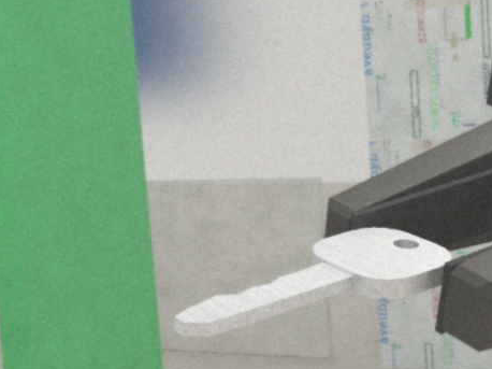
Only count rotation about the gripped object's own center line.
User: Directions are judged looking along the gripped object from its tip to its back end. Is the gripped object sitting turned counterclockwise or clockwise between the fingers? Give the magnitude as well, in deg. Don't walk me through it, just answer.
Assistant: Counterclockwise, 6°
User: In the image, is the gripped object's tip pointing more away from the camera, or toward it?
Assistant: Toward
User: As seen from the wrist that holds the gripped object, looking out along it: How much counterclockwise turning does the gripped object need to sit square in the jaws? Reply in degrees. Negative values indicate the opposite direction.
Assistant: 6
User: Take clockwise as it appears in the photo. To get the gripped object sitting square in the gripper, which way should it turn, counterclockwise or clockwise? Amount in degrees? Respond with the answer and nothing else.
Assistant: Clockwise, 6°
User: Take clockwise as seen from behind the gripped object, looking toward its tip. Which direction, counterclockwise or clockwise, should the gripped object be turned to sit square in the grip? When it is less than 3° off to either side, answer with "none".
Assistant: Counterclockwise
